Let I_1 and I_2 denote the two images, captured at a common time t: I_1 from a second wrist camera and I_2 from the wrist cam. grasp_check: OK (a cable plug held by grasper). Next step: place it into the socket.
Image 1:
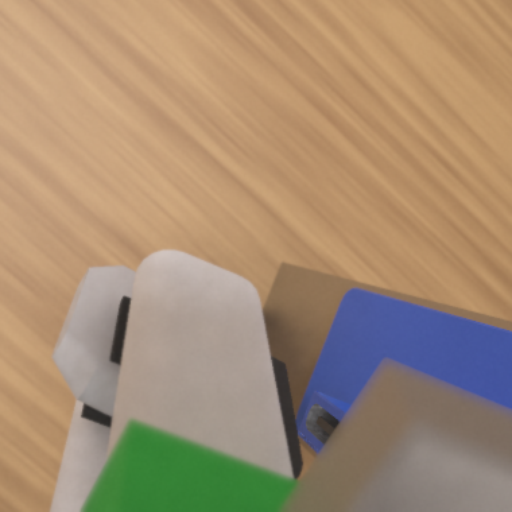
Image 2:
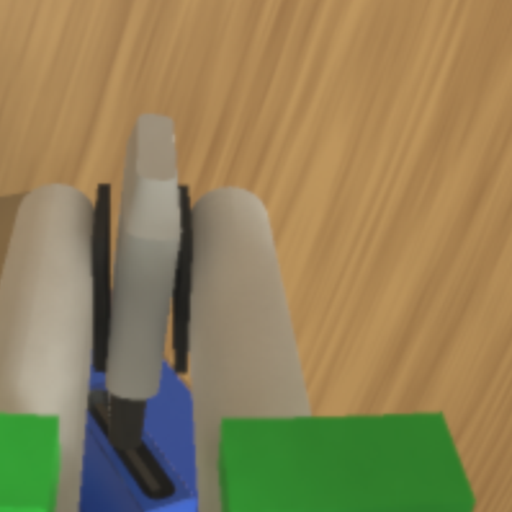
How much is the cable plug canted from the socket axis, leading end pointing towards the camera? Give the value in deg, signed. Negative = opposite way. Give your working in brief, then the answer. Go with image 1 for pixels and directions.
If it were straight, the cable plug would be seen about 67° from end-on
It's seen about 66° from end-on
Its tail end leans 67 - 66 = 1° closer to the camera, so its leading end points farther from the camera
Answer: -1

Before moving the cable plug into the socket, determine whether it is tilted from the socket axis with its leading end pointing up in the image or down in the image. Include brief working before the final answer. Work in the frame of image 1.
Leading end at [286, 418]
30 mm back along its center line: [144, 345]
If it were straight, that would be at [136, 360]
The difference has a component of 16.6 px up in the image
At about 5.82 px/mm, that's 16.6 / 5.82 = 2.9 mm
Its tail end leans asin(2.9 / 30) = 6° that way, so its leading end points down in the image
Answer: Down

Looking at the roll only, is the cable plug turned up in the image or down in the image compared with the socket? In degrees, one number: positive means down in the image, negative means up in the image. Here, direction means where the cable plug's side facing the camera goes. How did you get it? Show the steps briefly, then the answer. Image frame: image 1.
Across its leading end, its midline runs from [278, 428] to [294, 408]
Matched to the socket, that would run from [279, 431] to [293, 405]
So it's rolled about 25° down in the image
Answer: 25

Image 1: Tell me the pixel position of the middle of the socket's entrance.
[337, 438]

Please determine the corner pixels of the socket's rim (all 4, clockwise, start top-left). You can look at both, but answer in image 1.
[313, 400], [381, 454], [369, 486], [303, 426]

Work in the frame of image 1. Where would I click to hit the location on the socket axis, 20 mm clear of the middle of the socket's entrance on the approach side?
[242, 401]

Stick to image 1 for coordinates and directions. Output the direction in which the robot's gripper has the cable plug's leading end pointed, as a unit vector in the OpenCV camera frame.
[0.86, 0.48, 0.16]

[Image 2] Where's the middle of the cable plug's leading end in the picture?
[125, 391]

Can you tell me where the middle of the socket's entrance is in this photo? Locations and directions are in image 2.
[125, 441]

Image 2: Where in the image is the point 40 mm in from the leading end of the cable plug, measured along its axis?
[152, 171]

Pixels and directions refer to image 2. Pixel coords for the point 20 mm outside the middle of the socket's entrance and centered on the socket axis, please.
[126, 347]

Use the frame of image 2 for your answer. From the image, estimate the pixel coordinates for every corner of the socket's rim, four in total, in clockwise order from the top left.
[77, 394], [105, 386], [180, 493], [149, 502]

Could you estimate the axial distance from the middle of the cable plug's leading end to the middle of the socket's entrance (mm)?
10.8 mm

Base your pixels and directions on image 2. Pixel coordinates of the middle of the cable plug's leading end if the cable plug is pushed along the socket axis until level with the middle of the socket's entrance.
[125, 440]

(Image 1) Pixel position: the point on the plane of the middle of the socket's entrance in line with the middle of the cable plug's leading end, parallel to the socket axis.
[337, 438]
